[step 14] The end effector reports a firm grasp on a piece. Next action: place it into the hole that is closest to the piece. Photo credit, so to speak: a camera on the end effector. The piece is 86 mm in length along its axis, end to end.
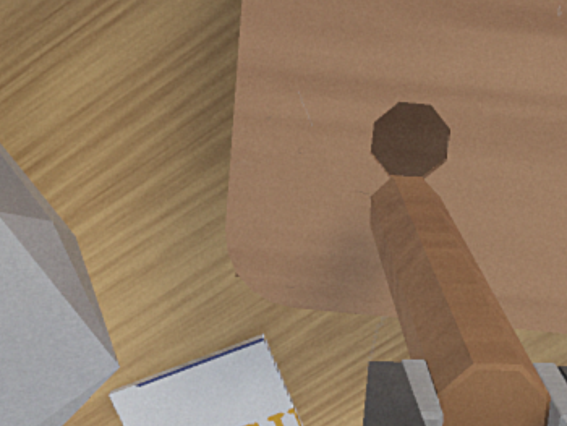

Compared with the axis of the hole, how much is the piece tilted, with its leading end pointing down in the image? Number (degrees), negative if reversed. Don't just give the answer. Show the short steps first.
Leading end at [404, 210]
50 mm back along its center line: [445, 306]
If it were straight, that would be at [426, 319]
The difference has a component of 13.2 px up in the image
At about 8.49 px/mm, that's 13.2 / 8.49 = 1.6 mm
Its back end leans asin(1.6 / 50) = 2° that way, so its leading end points down in the image
Answer: 2
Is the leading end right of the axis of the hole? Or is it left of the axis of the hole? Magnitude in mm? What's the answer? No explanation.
Left, 1.2 mm
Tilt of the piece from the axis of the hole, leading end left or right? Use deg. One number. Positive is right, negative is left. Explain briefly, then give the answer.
Leading end at [404, 210]
50 mm back along its center line: [445, 306]
If it were straight, that would be at [426, 319]
The difference has a component of 18.8 px right
At about 8.9 px/mm, that's 18.8 / 8.9 = 2.1 mm
Its back end leans asin(2.1 / 50) = 2° that way, so its leading end points left
Answer: -2
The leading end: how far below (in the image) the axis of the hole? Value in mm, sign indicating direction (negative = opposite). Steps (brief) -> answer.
Leading end at [404, 210], hole at [410, 141]
Gap along the axis ≈ 12.1 mm
Pushed straight in, it lands at [400, 190]
Its miss has a component of 49.0 px down in the image
Scale that way ≈ 6.56 px/mm
Offset = 49.0 / 6.56 = 7.5 mm
Answer: 7.5
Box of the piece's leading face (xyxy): [372, 178, 436, 241]
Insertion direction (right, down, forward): [0.02, -0.40, 0.92]
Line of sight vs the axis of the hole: 12 degrees
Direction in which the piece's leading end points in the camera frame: [-0.02, -0.37, 0.93]
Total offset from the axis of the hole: 7.6 mm
